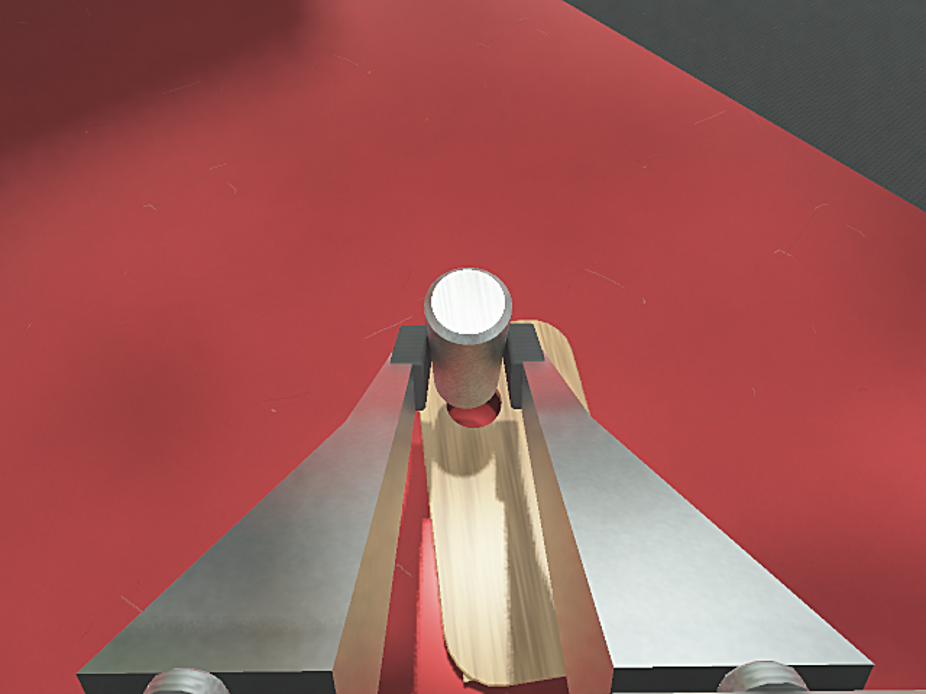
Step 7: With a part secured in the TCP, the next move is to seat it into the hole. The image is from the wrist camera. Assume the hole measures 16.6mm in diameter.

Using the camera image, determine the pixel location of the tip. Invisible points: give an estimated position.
(466, 379)

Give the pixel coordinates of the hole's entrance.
(473, 401)

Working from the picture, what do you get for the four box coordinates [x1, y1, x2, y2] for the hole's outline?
[446, 377, 501, 428]

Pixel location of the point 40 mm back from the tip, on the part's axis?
(468, 304)

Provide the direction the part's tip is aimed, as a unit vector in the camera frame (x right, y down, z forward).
[0.00, 0.40, 0.91]

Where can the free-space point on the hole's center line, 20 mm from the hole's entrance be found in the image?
(474, 371)

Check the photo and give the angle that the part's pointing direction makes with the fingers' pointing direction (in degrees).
48 degrees

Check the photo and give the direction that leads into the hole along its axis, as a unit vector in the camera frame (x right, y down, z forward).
[0.02, 0.50, 0.87]

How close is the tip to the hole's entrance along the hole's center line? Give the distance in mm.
24.1 mm

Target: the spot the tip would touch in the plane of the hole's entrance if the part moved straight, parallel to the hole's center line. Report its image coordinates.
(467, 416)

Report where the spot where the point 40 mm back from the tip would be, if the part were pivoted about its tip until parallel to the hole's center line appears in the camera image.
(464, 284)

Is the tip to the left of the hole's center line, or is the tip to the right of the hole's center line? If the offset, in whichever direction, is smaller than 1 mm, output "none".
Left

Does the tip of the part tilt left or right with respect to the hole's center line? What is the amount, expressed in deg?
Left, 1 degree

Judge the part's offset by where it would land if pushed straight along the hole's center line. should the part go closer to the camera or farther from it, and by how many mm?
farther from the camera, 4.5 mm

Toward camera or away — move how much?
4.5 mm away from the camera.

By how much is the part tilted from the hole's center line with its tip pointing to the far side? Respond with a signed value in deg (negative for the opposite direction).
+6

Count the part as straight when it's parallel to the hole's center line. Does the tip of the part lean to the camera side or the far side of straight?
It leans to the far side, by 6°.
